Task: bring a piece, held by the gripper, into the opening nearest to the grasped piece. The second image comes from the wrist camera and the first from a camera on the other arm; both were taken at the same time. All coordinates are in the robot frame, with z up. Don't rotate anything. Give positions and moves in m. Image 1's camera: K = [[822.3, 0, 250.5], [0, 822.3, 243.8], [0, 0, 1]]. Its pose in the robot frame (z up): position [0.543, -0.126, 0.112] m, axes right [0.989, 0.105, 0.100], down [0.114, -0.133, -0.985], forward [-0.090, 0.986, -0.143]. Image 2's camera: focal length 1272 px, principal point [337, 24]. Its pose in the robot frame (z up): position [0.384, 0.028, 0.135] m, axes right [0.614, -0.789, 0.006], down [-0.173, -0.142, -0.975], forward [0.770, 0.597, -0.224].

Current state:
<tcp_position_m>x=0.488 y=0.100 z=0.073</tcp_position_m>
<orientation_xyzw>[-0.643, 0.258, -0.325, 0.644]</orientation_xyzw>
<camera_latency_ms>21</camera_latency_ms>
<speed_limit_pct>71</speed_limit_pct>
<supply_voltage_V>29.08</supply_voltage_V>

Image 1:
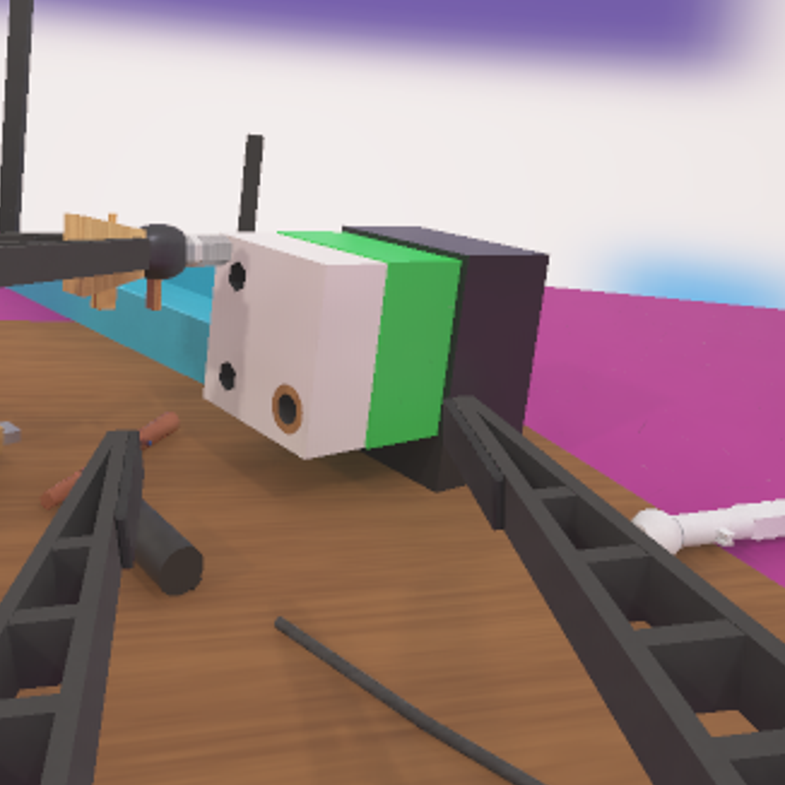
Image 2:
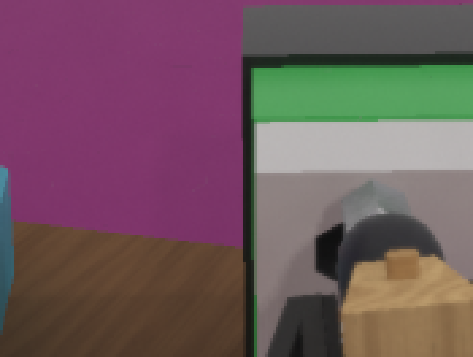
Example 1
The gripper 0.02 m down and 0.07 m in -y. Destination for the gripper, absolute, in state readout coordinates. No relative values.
x=0.488 y=0.030 z=0.053

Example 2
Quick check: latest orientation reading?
[-0.643, 0.258, -0.325, 0.644]
